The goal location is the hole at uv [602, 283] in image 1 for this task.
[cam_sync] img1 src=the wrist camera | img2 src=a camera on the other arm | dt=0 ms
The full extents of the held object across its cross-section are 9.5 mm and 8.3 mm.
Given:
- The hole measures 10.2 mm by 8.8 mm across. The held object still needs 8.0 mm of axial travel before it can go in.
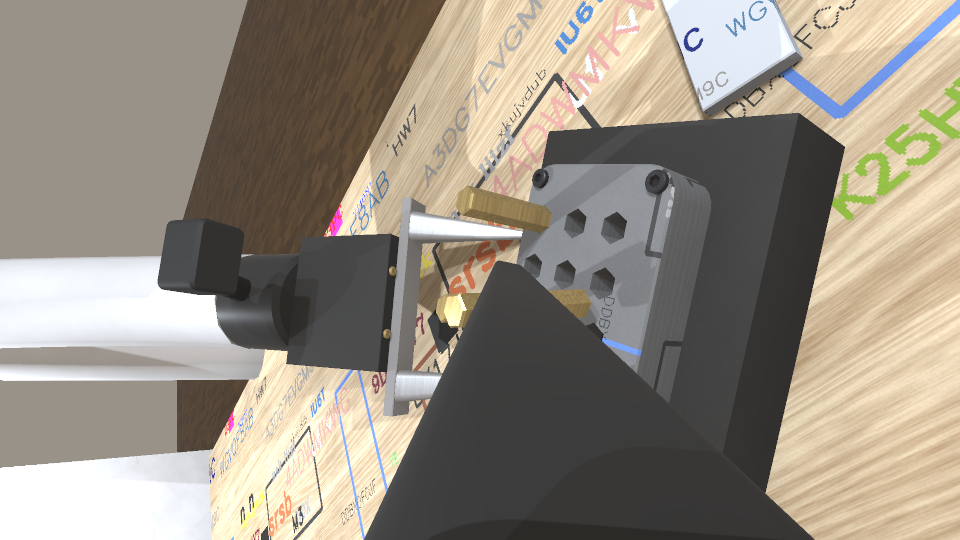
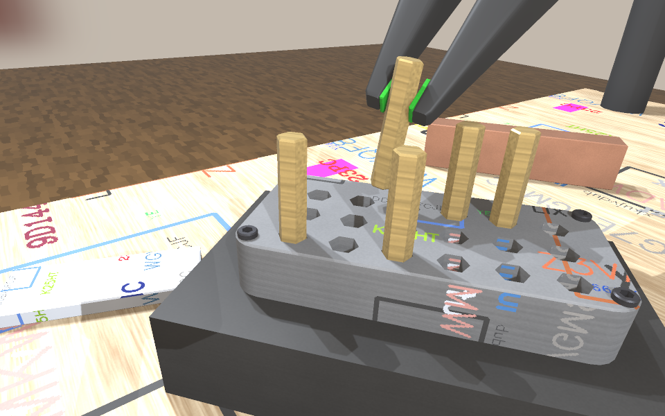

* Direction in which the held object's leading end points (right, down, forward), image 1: [0.79, 0.00, 0.61]
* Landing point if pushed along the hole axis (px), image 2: (379, 203)
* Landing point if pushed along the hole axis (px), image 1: (597, 305)
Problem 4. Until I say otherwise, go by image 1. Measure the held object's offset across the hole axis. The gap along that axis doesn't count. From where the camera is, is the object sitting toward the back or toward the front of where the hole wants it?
back
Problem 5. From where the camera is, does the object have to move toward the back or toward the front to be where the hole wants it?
front
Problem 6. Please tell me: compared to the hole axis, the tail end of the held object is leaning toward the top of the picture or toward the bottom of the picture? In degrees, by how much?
Down, 7°
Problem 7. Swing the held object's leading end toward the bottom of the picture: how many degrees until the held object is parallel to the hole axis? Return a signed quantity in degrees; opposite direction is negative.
7
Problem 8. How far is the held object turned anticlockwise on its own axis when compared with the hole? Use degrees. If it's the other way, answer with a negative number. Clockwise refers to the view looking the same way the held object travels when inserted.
-15
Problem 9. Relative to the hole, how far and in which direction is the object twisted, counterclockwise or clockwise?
It's twisted 15° clockwise.
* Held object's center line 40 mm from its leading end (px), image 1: (472, 309)
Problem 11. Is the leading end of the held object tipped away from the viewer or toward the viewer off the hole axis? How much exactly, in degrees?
0°
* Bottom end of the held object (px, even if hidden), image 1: (580, 303)
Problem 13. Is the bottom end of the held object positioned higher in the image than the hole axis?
No
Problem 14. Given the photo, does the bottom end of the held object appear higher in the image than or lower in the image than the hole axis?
Lower
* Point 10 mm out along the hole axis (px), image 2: (363, 177)
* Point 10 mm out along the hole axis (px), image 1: (580, 280)
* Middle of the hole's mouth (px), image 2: (362, 201)
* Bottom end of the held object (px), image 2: (381, 185)
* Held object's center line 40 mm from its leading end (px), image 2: (406, 77)
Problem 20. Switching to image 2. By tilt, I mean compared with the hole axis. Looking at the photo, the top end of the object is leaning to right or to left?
right
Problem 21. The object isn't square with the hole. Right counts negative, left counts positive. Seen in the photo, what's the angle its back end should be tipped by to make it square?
7°
